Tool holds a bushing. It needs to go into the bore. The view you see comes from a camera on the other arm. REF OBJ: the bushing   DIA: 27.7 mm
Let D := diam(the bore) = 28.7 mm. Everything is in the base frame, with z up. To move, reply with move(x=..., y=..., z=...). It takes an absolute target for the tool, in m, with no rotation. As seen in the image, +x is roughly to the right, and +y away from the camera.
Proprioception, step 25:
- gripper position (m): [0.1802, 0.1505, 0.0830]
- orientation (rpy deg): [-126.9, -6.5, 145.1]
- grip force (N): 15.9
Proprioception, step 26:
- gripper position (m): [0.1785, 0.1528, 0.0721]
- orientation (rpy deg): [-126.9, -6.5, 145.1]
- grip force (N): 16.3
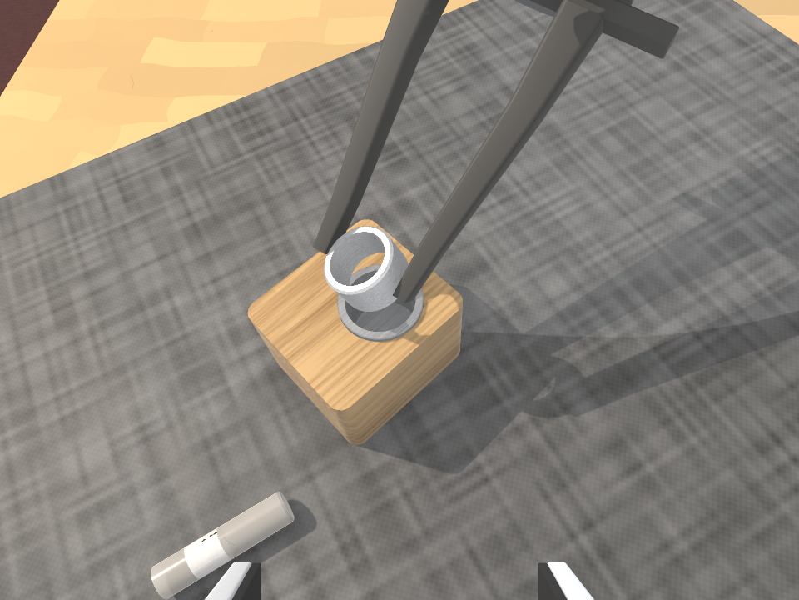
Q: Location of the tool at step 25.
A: [0.1802, 0.1505, 0.0830]
